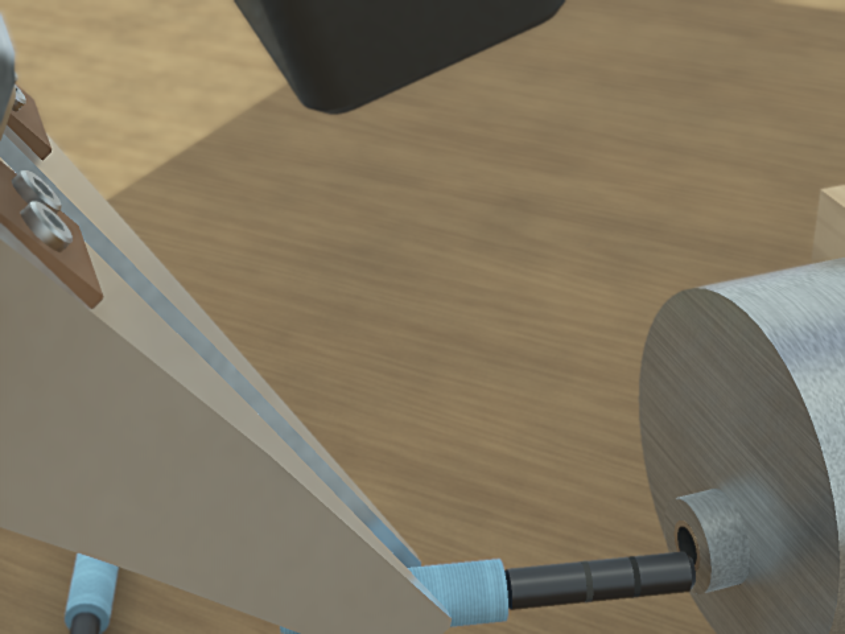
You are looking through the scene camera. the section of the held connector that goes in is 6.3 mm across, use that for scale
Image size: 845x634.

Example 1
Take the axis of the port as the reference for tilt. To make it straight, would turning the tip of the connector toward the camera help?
No
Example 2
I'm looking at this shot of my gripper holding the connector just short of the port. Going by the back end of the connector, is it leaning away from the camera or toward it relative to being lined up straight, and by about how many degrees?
Away from the camera, 8°
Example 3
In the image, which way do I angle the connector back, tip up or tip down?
Tip up
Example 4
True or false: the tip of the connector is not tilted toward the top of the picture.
True
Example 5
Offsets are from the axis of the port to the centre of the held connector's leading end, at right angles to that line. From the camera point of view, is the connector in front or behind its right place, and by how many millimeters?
In front, 4 mm
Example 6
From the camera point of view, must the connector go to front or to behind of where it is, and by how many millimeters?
To behind, 4 mm
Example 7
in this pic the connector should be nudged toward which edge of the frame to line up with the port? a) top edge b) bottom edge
a
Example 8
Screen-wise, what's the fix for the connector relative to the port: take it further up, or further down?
Take it further up on the screen.
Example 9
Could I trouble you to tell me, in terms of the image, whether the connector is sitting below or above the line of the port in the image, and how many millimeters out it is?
Below, 4 mm
